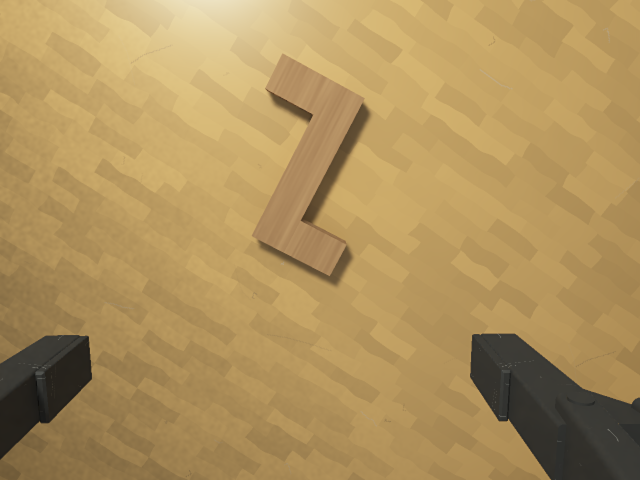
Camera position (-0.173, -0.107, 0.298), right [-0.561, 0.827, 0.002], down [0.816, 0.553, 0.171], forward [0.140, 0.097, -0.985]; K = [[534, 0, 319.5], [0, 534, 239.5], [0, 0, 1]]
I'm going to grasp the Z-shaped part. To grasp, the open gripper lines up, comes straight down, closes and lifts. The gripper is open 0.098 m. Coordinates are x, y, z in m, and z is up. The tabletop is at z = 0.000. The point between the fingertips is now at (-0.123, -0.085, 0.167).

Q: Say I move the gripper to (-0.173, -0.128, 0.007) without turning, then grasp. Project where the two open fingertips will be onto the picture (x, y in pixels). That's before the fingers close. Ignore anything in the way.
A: (194, 126) and (378, 125)

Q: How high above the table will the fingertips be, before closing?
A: 0.007 m

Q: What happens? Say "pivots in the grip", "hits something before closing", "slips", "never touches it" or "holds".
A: holds

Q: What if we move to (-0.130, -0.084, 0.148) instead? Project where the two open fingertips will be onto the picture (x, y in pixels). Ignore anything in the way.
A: (134, 314) and (468, 312)

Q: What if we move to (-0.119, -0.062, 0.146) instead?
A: (180, 384) and (504, 383)

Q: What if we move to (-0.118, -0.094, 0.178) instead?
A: (30, 372) and (441, 370)

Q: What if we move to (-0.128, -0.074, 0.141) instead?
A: (167, 333) and (485, 332)

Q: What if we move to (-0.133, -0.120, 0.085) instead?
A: (114, 212) and (358, 211)

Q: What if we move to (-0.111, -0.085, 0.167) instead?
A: (68, 393) and (442, 391)

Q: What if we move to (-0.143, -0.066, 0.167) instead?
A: (193, 338) and (575, 336)
